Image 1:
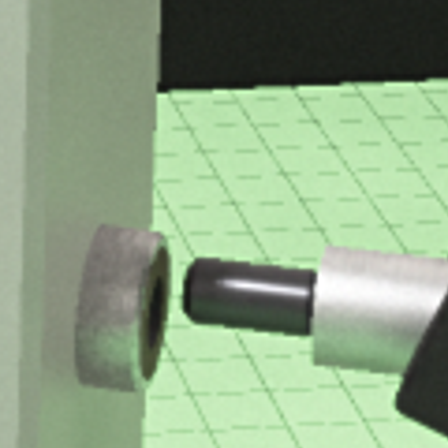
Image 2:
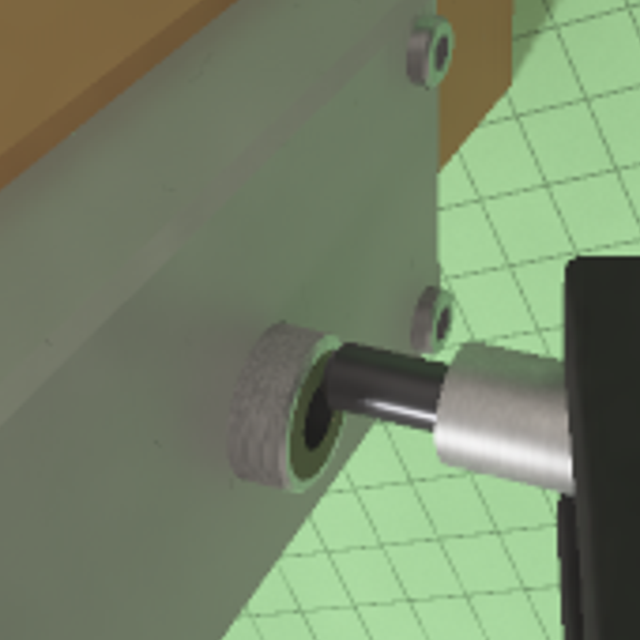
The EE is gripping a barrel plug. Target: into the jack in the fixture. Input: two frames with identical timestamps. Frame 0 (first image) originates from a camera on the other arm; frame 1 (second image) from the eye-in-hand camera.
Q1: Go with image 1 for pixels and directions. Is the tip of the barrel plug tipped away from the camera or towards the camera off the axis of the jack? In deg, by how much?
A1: towards, 1.2°

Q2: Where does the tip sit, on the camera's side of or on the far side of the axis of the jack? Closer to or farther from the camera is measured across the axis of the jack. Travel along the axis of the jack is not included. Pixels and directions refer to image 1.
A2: far side

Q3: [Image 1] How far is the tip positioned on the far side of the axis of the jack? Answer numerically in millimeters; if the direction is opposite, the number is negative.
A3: 4
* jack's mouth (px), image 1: (155, 313)
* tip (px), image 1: (186, 288)
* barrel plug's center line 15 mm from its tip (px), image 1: (370, 311)
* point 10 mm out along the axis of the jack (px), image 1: (278, 329)
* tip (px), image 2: (332, 373)
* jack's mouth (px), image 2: (319, 414)
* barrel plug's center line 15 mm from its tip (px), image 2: (506, 413)
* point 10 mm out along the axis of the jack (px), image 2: (431, 443)
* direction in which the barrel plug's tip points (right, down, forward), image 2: [-0.93, -0.13, 0.35]
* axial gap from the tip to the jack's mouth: 2 mm
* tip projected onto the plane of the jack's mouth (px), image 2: (315, 369)
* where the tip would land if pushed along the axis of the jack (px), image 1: (167, 286)

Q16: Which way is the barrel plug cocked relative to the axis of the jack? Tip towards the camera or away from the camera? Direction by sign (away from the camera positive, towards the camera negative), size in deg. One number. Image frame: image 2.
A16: 0.8
